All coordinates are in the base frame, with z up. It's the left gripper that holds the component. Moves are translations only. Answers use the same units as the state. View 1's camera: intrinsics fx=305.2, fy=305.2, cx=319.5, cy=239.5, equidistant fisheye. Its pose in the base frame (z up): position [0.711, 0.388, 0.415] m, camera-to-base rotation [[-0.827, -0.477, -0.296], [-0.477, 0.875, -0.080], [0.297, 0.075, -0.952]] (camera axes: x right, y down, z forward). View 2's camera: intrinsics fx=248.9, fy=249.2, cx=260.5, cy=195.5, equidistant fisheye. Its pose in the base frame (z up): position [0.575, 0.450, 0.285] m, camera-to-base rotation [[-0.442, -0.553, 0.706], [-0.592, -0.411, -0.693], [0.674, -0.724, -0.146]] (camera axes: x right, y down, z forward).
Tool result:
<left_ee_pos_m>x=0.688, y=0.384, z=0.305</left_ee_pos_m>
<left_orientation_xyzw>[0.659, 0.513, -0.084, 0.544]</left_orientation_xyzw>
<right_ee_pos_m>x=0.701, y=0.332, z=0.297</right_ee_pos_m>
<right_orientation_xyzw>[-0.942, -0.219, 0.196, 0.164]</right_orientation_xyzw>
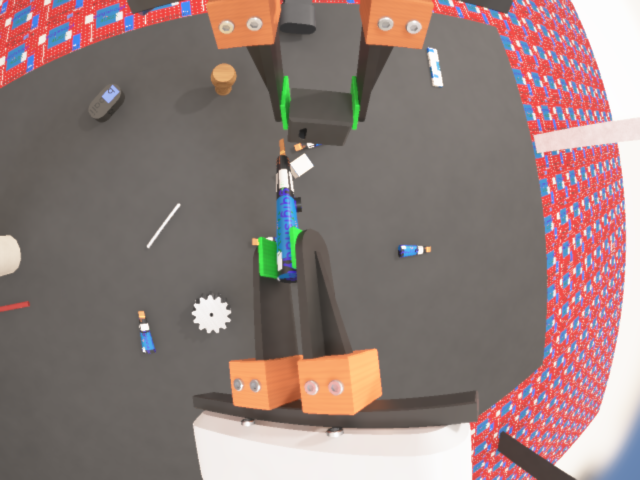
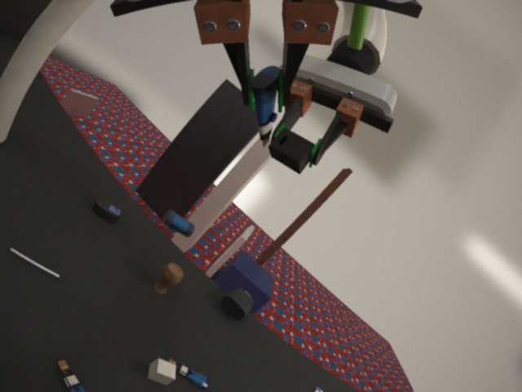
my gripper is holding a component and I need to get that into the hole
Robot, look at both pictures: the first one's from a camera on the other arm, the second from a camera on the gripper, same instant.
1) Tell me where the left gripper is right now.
x=0.688, y=0.384, z=0.305
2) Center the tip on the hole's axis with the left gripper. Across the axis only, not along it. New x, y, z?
x=0.683, y=0.379, z=0.314
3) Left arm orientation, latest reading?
[0.659, 0.513, -0.084, 0.544]
